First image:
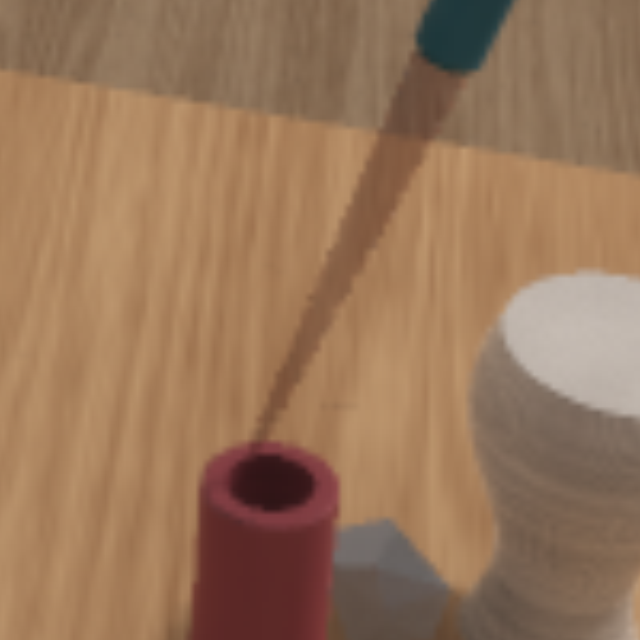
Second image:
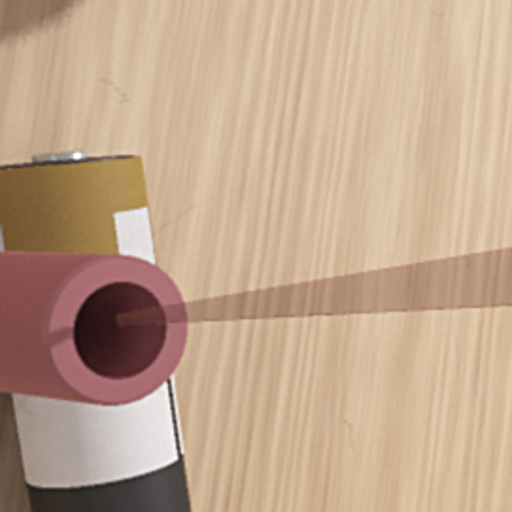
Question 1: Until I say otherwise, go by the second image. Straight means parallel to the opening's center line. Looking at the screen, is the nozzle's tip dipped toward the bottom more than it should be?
Yes
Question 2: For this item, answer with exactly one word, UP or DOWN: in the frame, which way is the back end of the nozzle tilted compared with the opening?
UP
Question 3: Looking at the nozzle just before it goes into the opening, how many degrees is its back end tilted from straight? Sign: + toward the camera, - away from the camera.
-20°
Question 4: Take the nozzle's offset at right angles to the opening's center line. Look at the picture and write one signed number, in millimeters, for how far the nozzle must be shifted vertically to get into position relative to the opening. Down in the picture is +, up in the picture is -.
+1.0 mm
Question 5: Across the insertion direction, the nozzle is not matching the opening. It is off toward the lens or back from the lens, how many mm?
Toward the lens, 2.1 mm.
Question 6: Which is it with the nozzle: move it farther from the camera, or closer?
Move it farther from the camera, 2.1 mm.
